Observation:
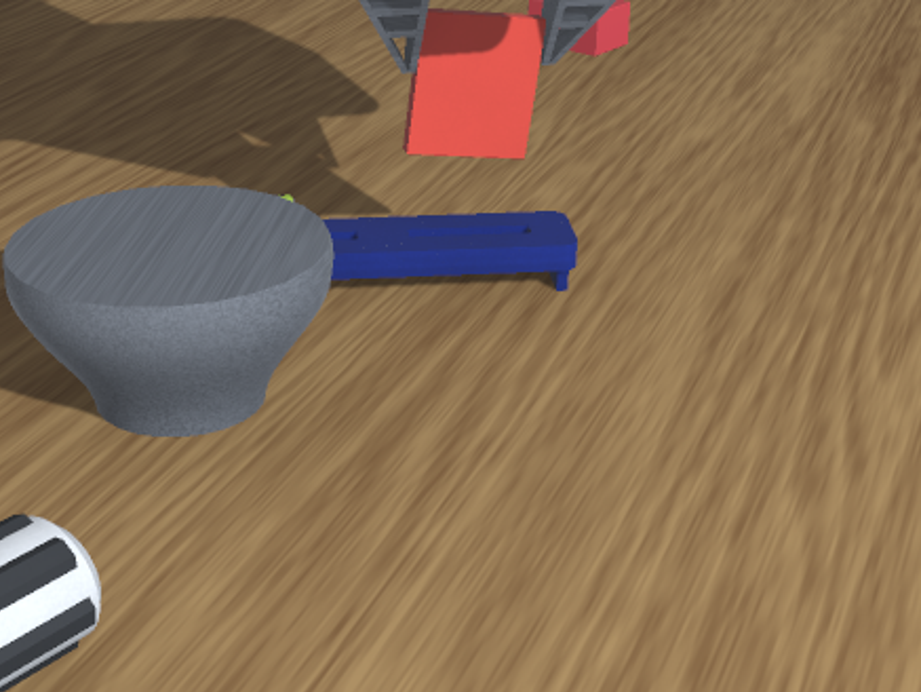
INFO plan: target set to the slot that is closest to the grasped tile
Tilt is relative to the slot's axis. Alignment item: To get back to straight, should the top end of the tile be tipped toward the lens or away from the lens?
The top end should be tipped 2.7° toward the lens.
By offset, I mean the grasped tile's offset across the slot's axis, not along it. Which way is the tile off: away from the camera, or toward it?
toward
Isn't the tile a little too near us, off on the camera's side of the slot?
Yes
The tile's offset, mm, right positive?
-2 mm
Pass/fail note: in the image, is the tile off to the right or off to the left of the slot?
Off to the left
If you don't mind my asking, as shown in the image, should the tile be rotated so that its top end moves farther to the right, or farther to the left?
Its top end should move 7.0° farther to the left.
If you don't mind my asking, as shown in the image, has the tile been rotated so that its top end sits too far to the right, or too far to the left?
Its top end sits 7.0° too far to the right.
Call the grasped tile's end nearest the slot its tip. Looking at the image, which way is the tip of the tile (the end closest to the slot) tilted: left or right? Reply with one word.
left
